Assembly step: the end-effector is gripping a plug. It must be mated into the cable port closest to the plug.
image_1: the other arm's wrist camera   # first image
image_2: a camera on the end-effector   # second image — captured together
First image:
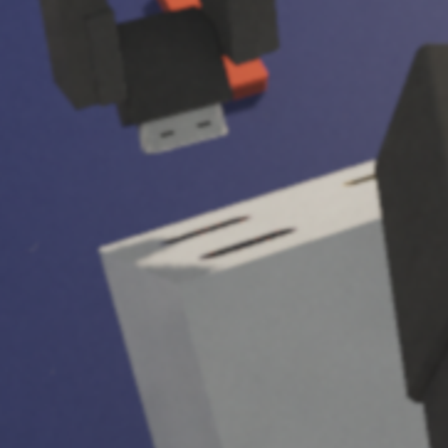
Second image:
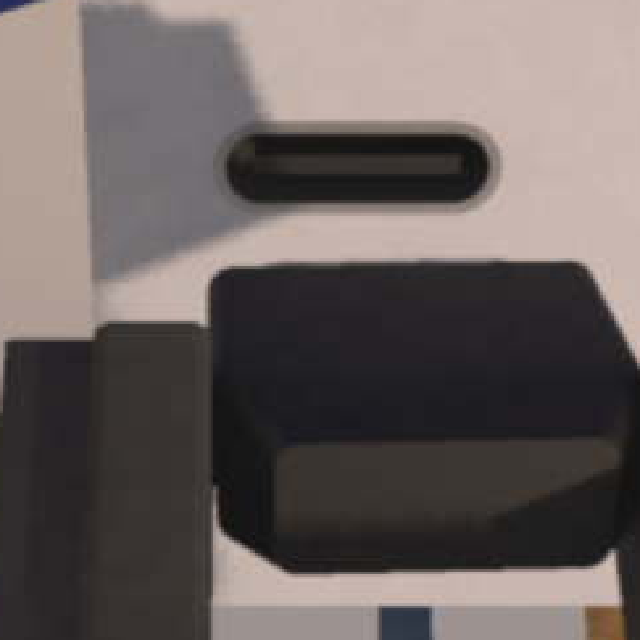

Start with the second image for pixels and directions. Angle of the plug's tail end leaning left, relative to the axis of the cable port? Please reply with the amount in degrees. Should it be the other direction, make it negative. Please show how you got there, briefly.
Tip at [386, 294]
30 mm back along its center line: [445, 505]
If it were straight, that would be at [420, 548]
The difference has a component of 29.7 px right
At about 17.87 px/mm, that's 29.7 / 17.87 = 1.7 mm
Its tail end leans asin(1.7 / 30) = 3° that way, so its tip points left
=> -3
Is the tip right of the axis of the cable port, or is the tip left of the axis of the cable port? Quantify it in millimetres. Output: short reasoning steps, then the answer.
Tip at [386, 294], cable port at [357, 168]
Gap along the axis ≈ 20.5 mm
Pushed straight in, it lands at [369, 169]
Its miss has a component of 11.3 px right
Scale that way ≈ 12.88 px/mm
Offset = 11.3 / 12.88 = 0.9 mm
=> right, 0.9 mm
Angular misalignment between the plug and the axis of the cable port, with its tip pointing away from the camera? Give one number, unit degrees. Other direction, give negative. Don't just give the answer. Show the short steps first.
If it were straight, the plug would be seen about 29° from end-on
It's seen about 24° from end-on
Its tail end leans 29 - 24 = 5° towards the camera, so its tip points away from the camera
=> 5
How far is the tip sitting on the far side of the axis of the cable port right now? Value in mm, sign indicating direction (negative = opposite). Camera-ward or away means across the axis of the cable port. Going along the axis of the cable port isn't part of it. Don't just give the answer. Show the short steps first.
The second image: tip at [386, 294], cable port at [357, 168]
The first image: tip at [185, 144], cable port at [205, 230]
Let g be the gap along the axis, d the offset away from the second image's camera, and s the offset to the right in the second image
s ≈ 0.9 mm
In the second image it looks 8.8 mm out along the axis: 0.42 g + 0.91 d - 0.01 s = 8.8
In the first image it looks 20.1 mm out along the axis: 0.98 g - 0.17 d + 0.08 s = 20.1
Solving: g = 20.5 mm, d = 0.2 mm
=> 0.2
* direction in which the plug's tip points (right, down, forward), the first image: [0.25, 0.97, 0.01]
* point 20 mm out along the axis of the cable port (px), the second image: [372, 291]
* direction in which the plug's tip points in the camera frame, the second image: [-0.04, -0.47, 0.88]
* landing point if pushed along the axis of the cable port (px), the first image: [209, 229]
